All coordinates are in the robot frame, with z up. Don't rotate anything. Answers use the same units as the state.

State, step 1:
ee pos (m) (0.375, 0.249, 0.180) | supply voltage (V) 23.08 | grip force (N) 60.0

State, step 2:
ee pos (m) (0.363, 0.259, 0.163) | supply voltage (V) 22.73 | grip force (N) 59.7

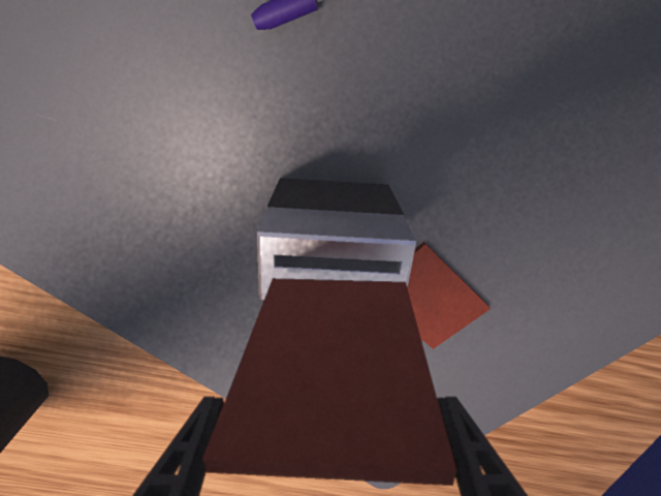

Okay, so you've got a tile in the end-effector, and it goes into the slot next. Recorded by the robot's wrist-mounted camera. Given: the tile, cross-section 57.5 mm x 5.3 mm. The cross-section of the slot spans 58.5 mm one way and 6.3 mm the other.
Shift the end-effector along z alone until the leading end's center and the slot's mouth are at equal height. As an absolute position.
(0.363, 0.259, 0.151)

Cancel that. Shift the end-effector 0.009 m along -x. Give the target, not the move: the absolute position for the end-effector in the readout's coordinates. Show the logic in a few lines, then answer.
Now at (0.363, 0.259, 0.163)
Move by (-0.009, 0.000, 0.000)
x: 0.363 - 0.009 = 0.354
y: 0.259 + 0.000 = 0.259
z: 0.163 + 0.000 = 0.163
Answer: (0.354, 0.259, 0.163)
